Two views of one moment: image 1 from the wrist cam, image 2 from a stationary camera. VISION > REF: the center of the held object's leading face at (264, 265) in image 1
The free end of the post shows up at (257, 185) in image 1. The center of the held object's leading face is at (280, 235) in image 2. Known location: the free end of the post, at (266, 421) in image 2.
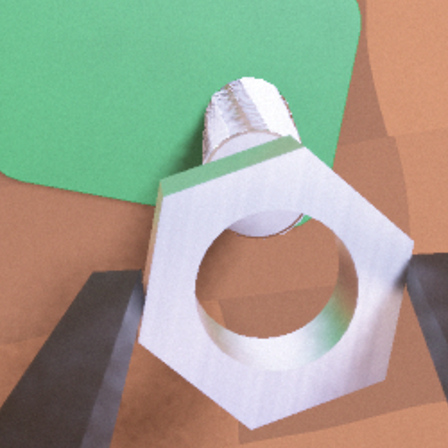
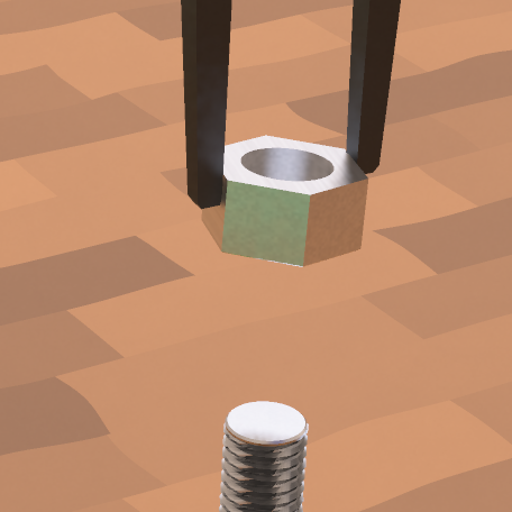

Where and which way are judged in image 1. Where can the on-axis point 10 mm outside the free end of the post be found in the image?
(259, 196)

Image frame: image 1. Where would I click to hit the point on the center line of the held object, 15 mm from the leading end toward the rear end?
(275, 288)

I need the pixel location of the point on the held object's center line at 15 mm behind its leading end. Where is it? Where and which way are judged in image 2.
(286, 172)

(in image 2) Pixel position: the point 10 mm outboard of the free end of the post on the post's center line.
(268, 383)

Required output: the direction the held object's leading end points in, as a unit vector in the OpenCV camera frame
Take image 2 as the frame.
[-0.09, 0.93, 0.36]

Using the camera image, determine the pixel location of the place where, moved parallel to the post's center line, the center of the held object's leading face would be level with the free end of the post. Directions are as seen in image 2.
(268, 425)

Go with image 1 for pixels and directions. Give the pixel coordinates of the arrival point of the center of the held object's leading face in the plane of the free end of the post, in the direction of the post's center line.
(255, 196)

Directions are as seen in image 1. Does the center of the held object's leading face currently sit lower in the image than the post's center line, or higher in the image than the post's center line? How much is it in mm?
lower, 1.9 mm

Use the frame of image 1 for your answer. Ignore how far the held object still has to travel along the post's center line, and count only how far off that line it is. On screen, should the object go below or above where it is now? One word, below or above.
above

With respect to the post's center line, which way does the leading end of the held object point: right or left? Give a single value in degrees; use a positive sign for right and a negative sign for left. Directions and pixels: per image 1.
-4

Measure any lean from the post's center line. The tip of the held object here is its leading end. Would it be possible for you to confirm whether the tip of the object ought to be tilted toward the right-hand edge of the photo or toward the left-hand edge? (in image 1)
It ought to be tilted toward the right-hand edge.

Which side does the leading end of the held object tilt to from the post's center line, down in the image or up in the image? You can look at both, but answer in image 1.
down

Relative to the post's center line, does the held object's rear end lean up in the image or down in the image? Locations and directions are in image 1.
up

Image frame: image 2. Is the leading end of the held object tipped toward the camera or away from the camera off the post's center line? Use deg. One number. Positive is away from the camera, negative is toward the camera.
-5
